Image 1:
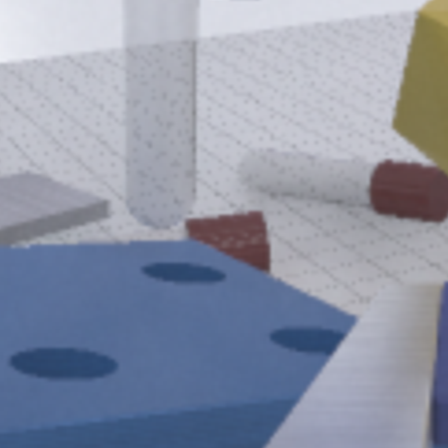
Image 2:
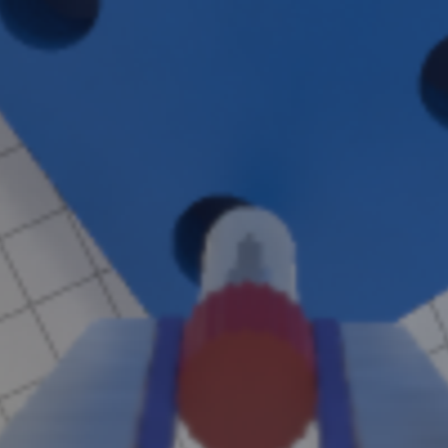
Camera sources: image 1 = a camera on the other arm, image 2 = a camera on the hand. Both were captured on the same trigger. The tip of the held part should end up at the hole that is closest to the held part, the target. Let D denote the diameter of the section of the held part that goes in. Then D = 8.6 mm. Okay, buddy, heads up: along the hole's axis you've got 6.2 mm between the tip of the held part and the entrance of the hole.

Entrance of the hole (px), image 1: (184, 273)
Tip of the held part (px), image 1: (159, 226)
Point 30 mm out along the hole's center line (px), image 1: (203, 36)
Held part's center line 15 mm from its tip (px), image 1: (160, 107)
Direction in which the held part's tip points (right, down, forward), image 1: [-0.07, 0.96, 0.28]
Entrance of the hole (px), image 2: (222, 244)
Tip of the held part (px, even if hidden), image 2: (249, 240)
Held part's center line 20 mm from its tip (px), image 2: (248, 297)
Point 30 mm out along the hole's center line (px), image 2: (193, 341)
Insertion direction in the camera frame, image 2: [0.05, -0.35, 0.94]
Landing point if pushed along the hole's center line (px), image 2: (253, 223)
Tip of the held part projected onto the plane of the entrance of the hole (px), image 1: (156, 274)
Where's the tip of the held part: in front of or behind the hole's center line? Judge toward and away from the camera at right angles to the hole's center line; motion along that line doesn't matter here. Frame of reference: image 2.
In front
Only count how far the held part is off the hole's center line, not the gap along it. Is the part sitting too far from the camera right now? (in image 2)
No
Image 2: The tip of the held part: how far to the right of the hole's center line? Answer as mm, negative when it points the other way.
2.6
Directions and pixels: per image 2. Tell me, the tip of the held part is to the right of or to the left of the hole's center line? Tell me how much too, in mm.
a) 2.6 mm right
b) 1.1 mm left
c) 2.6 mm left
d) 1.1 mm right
a
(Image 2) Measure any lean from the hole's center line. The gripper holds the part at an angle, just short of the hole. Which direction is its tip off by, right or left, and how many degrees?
Left, 3 degrees
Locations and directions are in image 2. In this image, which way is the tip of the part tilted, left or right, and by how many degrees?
Left, 3 degrees
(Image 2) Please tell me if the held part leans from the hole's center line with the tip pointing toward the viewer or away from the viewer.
Away
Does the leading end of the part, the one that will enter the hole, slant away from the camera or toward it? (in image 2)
away
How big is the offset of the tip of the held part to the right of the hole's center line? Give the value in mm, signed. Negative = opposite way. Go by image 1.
-3.4
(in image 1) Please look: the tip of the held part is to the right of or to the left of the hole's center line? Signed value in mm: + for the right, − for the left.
-3.4
